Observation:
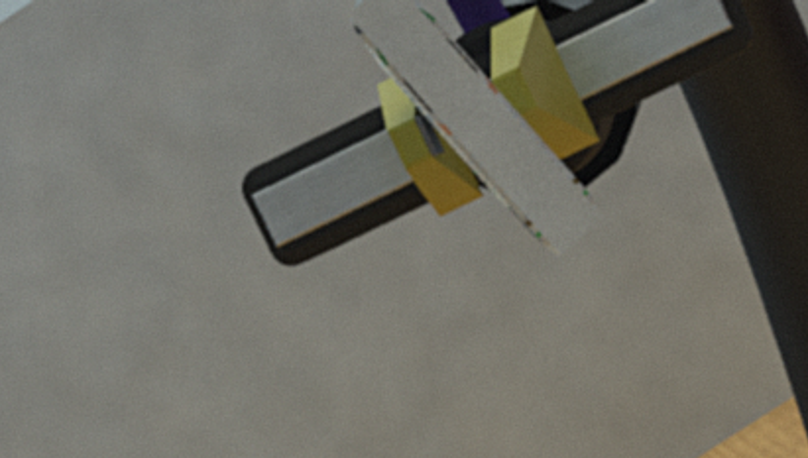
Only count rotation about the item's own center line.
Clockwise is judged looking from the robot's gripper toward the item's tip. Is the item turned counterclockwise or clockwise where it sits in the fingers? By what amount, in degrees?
16° clockwise
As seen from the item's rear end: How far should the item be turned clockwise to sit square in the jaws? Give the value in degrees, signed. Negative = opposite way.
-16
